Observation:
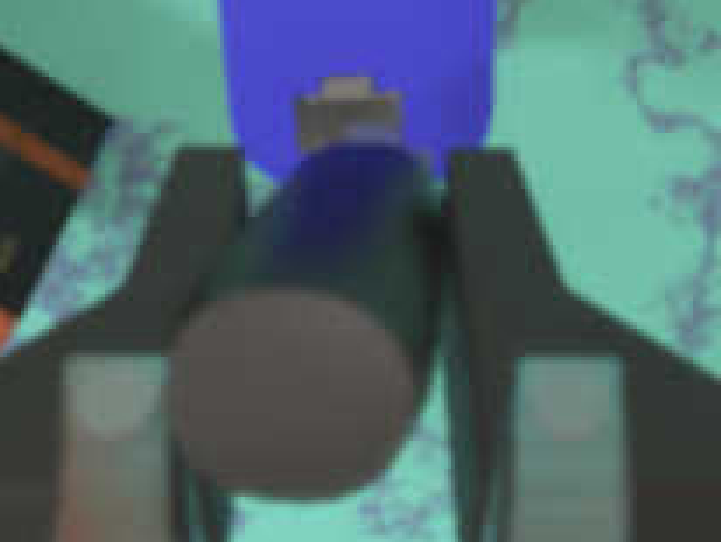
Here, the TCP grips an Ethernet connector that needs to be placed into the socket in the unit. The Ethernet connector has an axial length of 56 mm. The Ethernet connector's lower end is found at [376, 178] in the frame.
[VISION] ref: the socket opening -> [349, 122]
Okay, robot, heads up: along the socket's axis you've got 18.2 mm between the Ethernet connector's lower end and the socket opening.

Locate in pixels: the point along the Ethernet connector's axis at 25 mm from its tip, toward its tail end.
[351, 239]
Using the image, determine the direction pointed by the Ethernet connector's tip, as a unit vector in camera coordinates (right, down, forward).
[0.09, -0.15, 0.98]
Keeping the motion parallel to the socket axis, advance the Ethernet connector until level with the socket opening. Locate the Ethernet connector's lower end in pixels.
[372, 104]
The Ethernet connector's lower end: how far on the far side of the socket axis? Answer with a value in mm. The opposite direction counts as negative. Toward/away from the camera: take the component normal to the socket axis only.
-2.3
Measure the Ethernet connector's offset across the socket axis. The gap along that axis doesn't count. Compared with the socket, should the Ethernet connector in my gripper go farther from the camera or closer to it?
It should go farther from the camera.
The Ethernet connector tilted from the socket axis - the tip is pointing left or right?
Right
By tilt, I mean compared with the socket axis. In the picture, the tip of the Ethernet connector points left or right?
right
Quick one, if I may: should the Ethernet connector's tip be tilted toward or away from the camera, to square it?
Toward
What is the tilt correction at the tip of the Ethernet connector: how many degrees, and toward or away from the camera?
18° toward the camera
